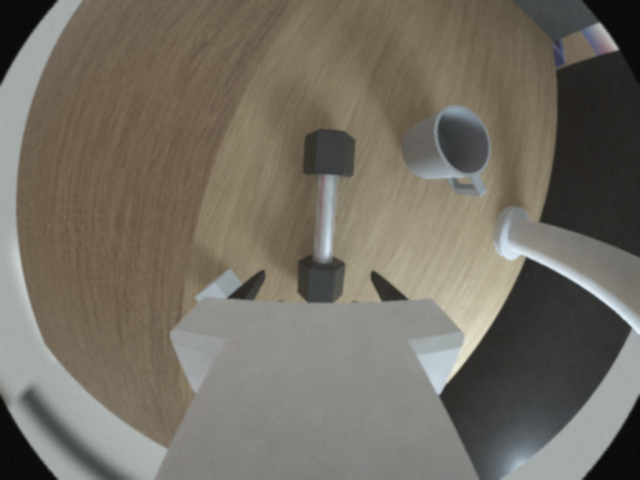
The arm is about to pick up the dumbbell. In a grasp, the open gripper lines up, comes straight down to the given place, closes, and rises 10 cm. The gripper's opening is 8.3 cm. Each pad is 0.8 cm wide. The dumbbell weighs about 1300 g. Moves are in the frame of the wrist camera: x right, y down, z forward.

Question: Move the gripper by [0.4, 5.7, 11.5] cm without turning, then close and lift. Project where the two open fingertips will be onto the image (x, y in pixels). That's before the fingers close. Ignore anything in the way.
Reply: [290, 303] and [353, 303]

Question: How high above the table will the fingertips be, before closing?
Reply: 2.0 cm

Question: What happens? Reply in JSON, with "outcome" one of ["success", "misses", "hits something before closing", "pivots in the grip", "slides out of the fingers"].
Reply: {"outcome": "misses"}
